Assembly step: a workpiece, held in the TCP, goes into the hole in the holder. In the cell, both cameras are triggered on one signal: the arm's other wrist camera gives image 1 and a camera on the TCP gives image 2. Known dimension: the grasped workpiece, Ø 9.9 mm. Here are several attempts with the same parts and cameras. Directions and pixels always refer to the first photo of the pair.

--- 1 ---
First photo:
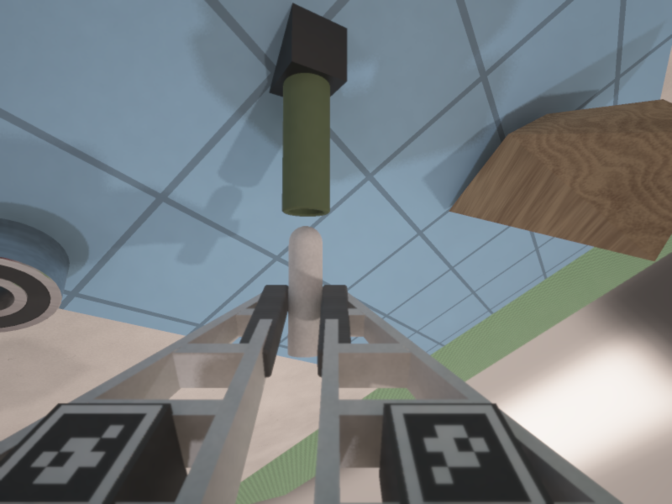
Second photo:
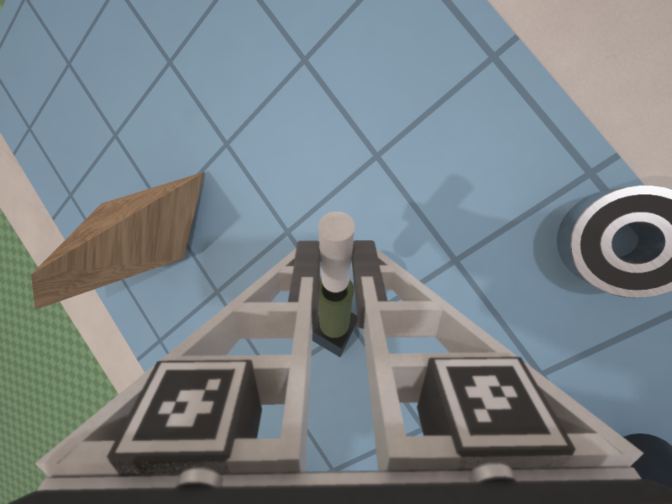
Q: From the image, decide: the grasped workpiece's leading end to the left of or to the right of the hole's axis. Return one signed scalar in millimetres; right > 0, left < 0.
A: -0.1

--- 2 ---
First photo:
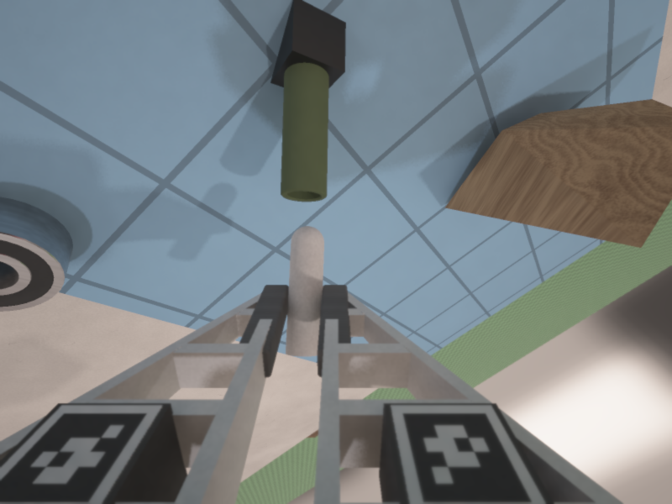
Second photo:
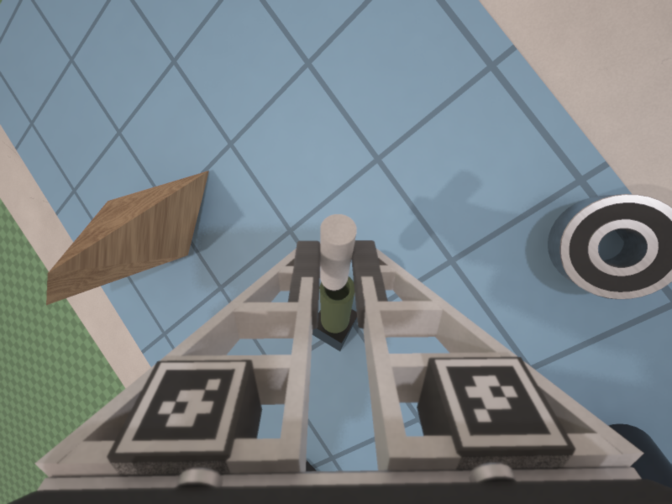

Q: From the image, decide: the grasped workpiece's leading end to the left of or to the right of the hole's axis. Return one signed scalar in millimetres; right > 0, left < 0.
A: 1.6
